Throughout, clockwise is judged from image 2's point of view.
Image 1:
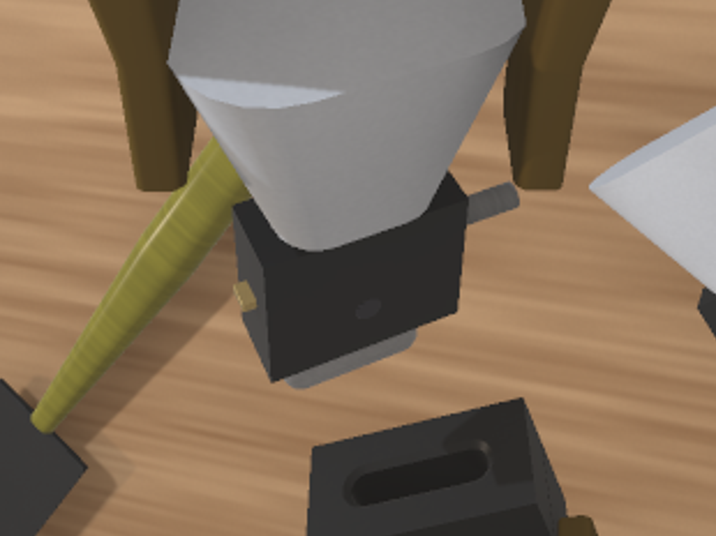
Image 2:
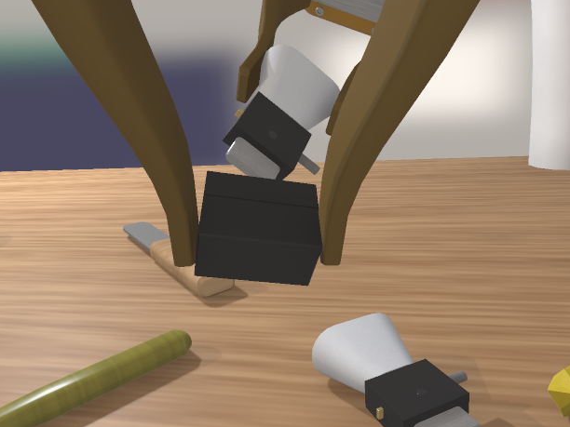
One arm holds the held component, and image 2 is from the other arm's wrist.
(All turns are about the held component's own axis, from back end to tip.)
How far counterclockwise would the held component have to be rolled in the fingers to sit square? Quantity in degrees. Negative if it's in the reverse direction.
24
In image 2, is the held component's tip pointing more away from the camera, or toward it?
Toward
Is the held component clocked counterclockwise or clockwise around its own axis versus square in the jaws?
Clockwise
